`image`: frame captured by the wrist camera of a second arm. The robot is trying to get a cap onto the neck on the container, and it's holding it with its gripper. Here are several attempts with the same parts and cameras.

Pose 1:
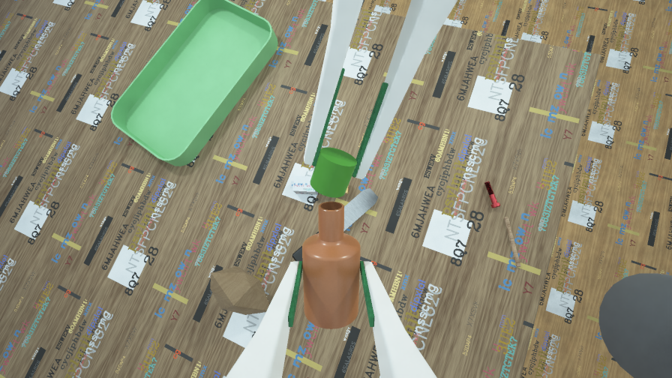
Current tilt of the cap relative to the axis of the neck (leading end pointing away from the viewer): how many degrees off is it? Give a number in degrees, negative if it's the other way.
11
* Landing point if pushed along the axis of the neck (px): (327, 206)

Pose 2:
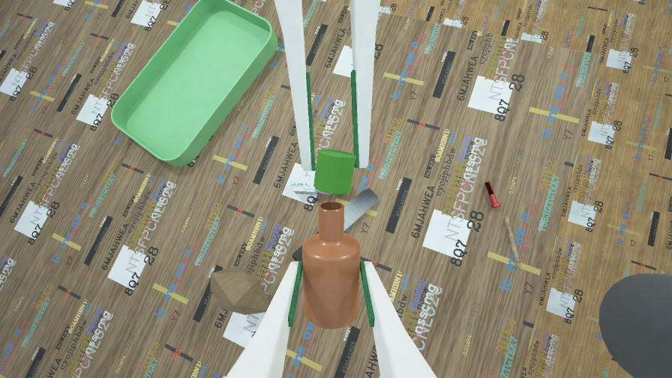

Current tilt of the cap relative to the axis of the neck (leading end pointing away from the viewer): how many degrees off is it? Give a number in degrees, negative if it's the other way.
-1
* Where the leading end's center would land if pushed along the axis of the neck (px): (331, 207)

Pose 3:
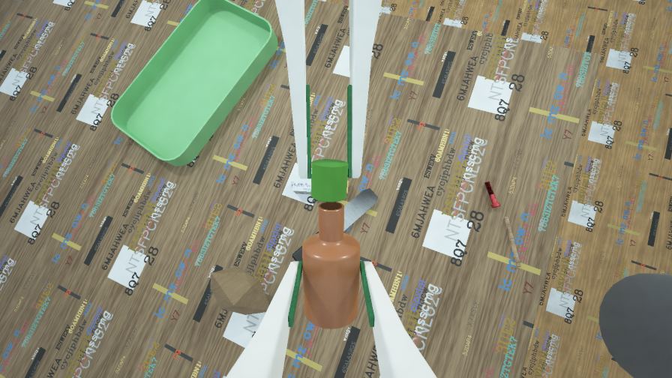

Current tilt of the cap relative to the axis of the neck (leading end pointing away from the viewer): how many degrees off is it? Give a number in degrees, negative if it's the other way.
-1
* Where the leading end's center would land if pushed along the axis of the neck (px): (328, 203)

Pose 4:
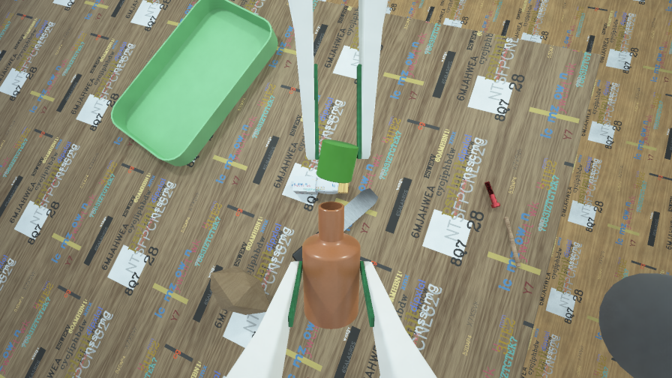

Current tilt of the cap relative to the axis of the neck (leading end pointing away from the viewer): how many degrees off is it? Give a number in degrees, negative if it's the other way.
-2
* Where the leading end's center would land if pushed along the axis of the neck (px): (333, 202)

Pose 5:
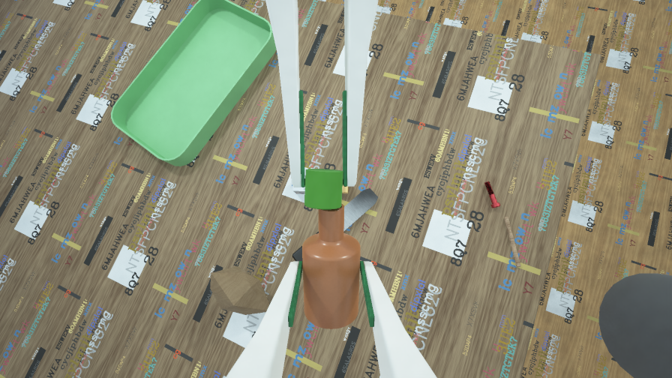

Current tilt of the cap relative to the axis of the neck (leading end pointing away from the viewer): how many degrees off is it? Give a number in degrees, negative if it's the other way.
-10
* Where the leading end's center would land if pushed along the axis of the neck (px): (322, 209)

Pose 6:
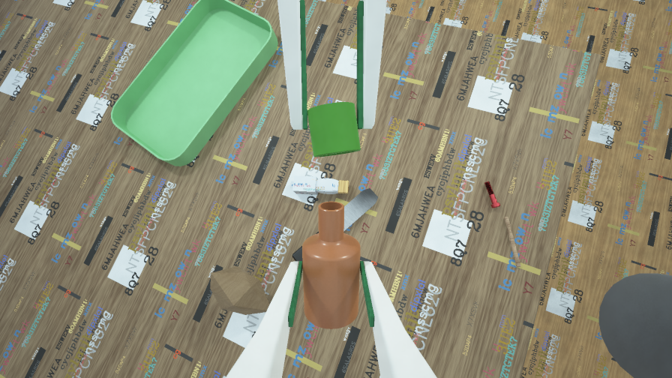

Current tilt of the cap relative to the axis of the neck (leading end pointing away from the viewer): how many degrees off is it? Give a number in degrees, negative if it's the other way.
-14
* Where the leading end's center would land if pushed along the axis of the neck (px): (336, 231)

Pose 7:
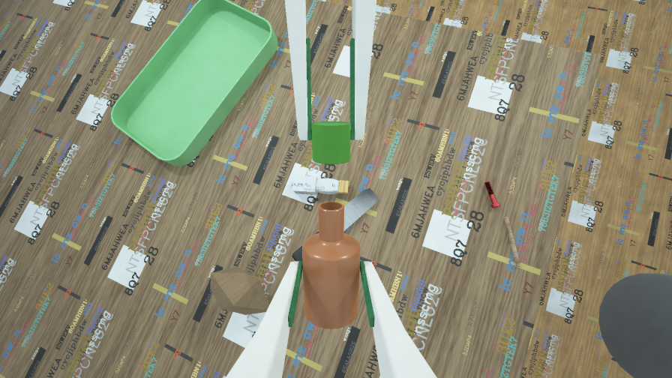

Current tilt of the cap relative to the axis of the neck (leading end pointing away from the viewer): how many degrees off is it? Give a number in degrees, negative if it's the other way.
0
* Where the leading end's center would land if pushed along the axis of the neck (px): (331, 205)

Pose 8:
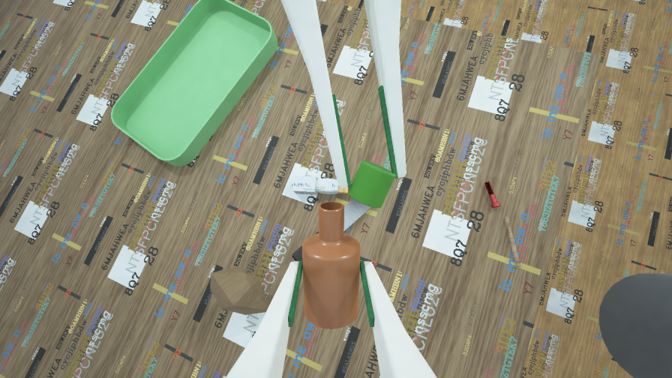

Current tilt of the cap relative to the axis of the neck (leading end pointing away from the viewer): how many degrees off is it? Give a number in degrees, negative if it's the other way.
-3
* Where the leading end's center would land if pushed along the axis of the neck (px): (364, 205)
